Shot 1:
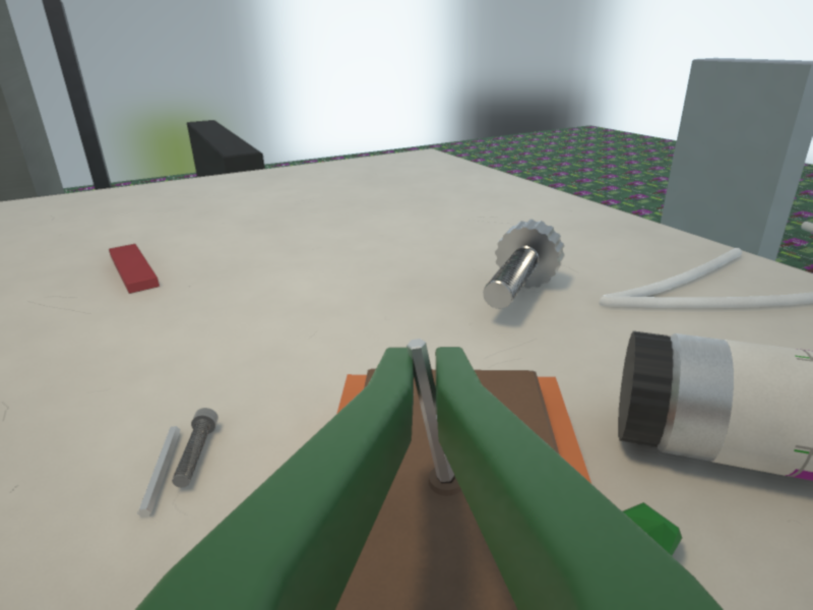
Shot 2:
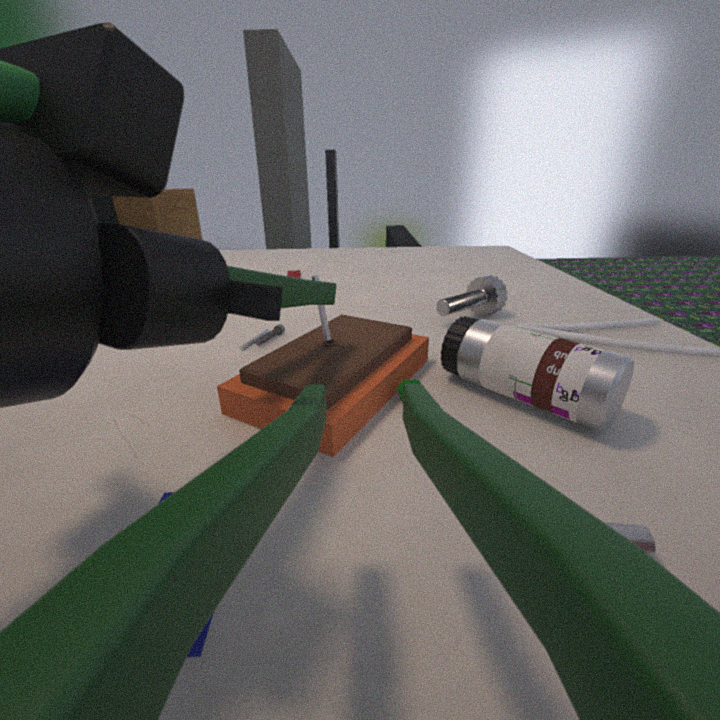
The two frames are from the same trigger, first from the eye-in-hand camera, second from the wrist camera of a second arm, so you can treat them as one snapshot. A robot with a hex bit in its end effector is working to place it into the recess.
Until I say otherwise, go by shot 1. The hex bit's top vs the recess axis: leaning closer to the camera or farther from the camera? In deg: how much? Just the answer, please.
1° closer
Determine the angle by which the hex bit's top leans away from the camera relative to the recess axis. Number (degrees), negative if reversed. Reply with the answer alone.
-1
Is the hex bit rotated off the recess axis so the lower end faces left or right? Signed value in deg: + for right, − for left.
+10
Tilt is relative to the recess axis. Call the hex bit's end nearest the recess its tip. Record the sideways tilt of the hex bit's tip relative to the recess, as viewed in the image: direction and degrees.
Right, 10°
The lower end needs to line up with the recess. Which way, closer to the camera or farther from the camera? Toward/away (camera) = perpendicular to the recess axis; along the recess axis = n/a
farther
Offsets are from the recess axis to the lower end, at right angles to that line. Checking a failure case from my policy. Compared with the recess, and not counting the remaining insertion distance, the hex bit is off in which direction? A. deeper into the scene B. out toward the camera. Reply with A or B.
B
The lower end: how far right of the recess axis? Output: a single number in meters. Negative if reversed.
0.000
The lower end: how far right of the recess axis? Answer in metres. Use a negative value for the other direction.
0.000
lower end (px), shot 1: (445, 476)
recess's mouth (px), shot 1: (446, 476)
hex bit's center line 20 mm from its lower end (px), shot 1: (432, 417)
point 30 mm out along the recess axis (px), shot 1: (447, 385)
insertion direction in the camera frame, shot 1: [0.02, 0.89, 0.45]
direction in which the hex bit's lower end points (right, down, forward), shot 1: [0.20, 0.88, 0.44]
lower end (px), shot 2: (327, 339)
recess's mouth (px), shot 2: (330, 341)
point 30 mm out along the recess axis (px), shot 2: (328, 297)
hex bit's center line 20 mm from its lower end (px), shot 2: (321, 310)
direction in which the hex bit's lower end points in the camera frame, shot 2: [0.17, 0.93, 0.33]
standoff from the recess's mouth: 0.002 m
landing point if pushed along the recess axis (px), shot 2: (328, 342)
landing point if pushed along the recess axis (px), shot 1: (445, 482)
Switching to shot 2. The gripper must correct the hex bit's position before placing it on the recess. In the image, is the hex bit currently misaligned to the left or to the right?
To the left
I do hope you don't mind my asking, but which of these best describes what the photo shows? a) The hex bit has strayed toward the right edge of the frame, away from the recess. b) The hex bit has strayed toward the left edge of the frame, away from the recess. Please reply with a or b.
b
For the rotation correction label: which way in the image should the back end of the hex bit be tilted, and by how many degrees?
Right, 9°
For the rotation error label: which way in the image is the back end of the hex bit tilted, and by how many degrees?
Left, 9°
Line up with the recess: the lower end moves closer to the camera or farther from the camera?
farther
